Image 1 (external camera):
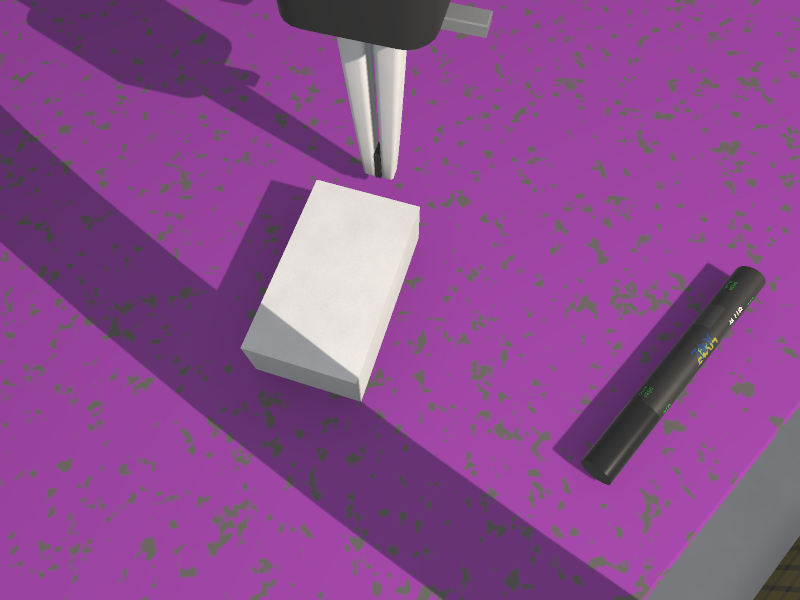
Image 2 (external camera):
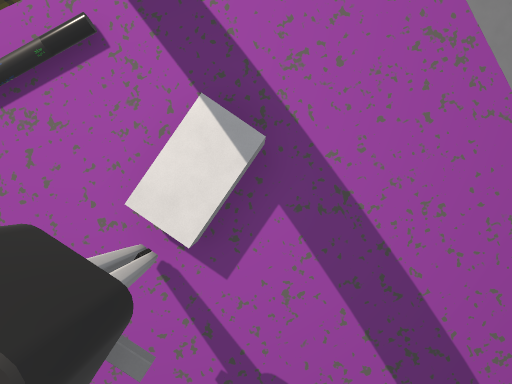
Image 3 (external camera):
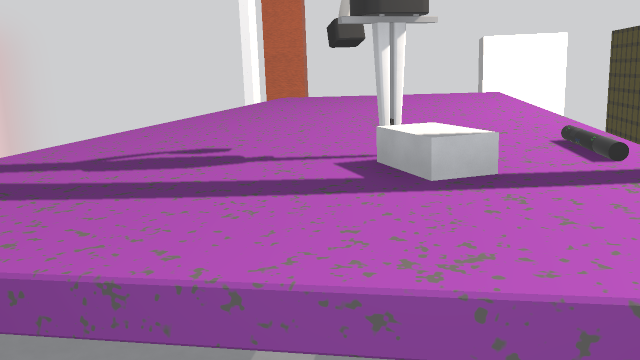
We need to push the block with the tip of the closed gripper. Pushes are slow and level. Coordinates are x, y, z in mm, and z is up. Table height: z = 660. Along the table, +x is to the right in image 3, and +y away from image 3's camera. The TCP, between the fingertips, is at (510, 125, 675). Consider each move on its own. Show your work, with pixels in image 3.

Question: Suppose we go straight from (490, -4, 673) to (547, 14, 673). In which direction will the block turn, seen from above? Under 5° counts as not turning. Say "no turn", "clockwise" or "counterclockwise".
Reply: Center of mass: (432, 148)
Path: (385, 165) to (456, 159)
Looking along the push, its line passes 40 mm right of the center of mass.
Pushing on the right turns it counterclockwise.
Answer: counterclockwise

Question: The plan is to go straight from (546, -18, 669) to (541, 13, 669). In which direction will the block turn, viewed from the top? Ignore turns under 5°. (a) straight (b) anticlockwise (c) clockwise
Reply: Center of mass: (432, 148)
Path: (466, 170) to (449, 163)
Looking along the push, its line passes 1 mm left of the center of mass.
That leaves almost no lever to turn it.
Answer: a

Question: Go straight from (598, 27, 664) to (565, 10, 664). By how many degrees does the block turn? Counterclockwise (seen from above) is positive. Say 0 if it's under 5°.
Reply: Center of mass: (432, 148)
Path: (516, 164) to (481, 170)
Looking along the push, its line passes 51 mm left of the center of mass.
Pushing on the left turns it clockwise.
Answer: -19

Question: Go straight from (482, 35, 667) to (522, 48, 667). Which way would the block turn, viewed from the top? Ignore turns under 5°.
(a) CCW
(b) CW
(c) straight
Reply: Center of mass: (432, 148)
Path: (369, 164) to (417, 160)
The line of the push goes through the center of mass.
That leaves almost no lever to turn it.
Answer: c
